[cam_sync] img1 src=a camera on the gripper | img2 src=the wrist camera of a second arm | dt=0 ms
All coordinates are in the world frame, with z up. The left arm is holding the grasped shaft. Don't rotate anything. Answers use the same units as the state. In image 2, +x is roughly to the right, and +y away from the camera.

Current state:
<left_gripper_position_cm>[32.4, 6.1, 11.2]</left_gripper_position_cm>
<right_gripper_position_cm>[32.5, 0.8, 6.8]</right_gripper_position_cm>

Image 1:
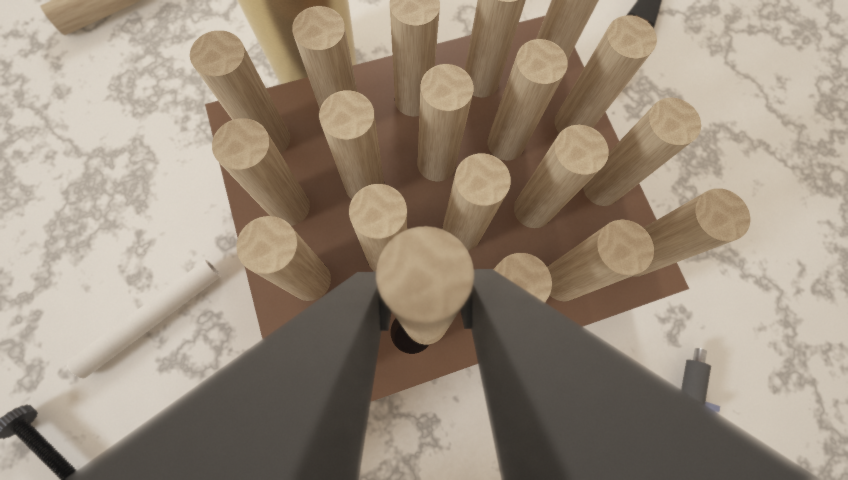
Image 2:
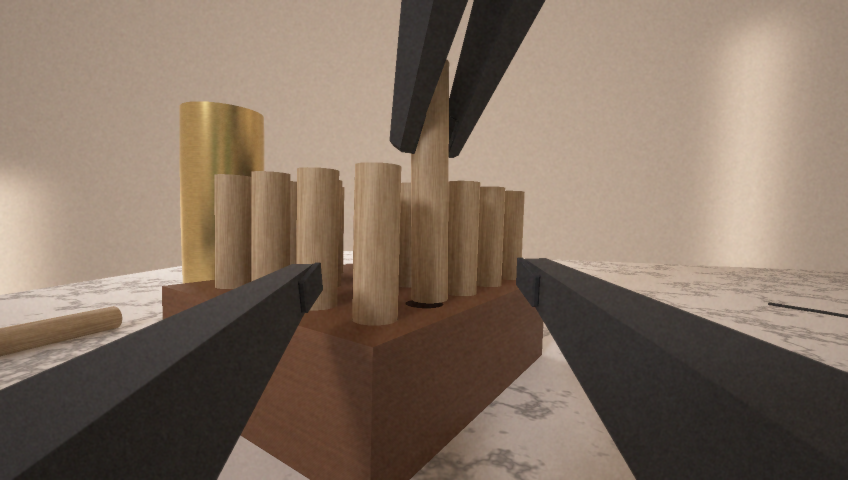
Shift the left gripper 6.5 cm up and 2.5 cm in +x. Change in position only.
[2.5, 0.0, 6.5]
